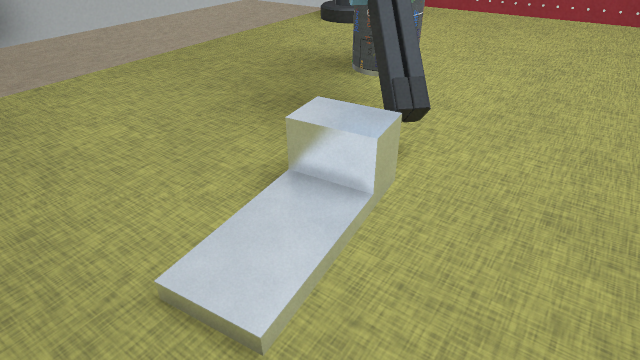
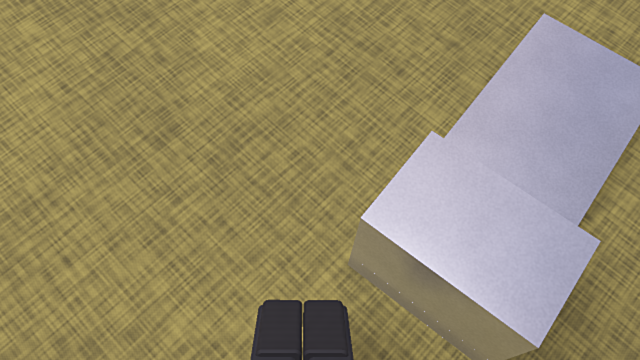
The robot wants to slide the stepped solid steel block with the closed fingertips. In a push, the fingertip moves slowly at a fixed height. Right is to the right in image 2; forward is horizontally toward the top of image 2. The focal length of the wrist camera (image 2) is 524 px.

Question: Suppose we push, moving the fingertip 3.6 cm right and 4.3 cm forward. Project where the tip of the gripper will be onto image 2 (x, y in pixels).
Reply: [426, 186]

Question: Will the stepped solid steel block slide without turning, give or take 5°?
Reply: No

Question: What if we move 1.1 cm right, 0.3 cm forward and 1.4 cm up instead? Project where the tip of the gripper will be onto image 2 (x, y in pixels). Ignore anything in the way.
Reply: [349, 317]
